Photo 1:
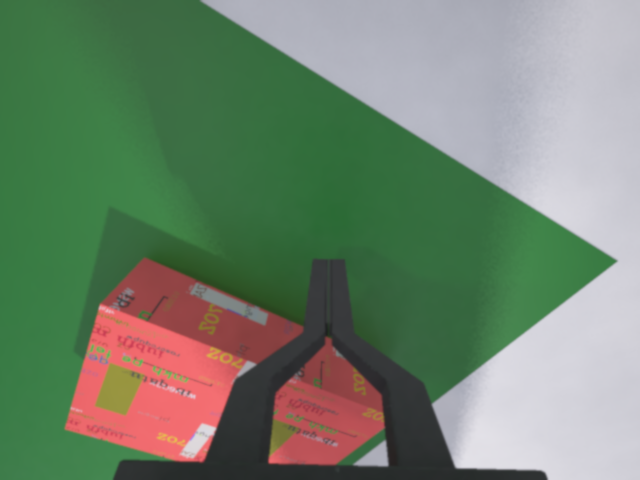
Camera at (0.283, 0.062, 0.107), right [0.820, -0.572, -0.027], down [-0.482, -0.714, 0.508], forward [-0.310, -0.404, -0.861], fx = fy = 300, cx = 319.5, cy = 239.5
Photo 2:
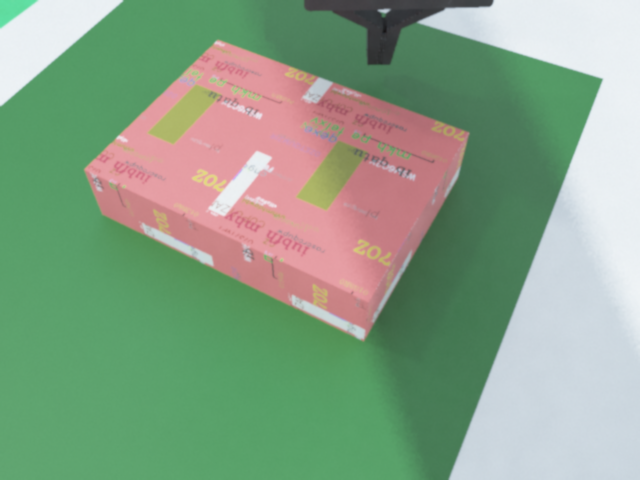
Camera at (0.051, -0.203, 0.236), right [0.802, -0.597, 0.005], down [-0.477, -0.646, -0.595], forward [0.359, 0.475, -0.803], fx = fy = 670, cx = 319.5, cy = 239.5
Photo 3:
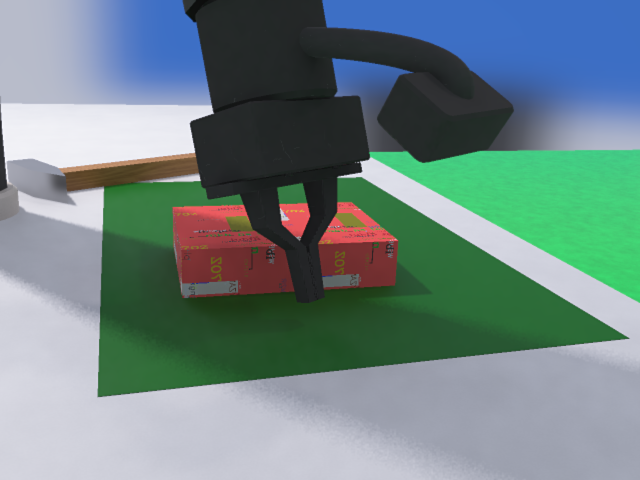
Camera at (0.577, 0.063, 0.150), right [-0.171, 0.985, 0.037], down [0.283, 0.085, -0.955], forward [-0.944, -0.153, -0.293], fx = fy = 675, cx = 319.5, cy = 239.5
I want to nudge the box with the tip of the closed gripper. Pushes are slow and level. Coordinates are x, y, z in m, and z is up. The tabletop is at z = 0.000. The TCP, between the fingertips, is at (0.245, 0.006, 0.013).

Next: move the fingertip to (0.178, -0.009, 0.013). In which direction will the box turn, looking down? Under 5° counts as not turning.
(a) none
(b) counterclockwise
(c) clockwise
b
